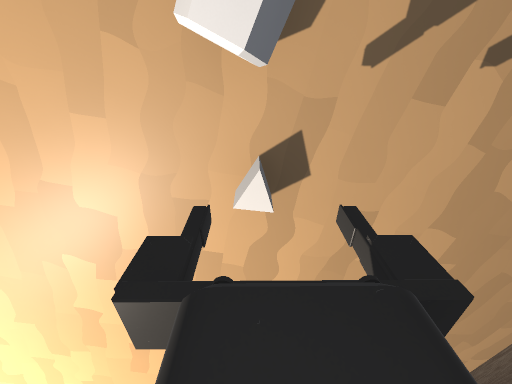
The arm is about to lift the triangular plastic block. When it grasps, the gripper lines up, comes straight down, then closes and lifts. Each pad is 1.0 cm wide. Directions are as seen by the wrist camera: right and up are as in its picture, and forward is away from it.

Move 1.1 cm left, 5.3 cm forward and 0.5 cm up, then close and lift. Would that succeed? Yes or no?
No

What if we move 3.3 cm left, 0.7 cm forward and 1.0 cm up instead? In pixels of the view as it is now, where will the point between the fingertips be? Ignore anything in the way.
[207, 191]

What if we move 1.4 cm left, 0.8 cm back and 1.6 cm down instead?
[243, 251]

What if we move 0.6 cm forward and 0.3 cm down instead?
[273, 218]

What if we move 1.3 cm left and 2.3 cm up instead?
[247, 164]

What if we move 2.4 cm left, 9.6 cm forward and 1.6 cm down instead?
[239, 221]

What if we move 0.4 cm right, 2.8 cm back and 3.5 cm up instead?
[291, 121]
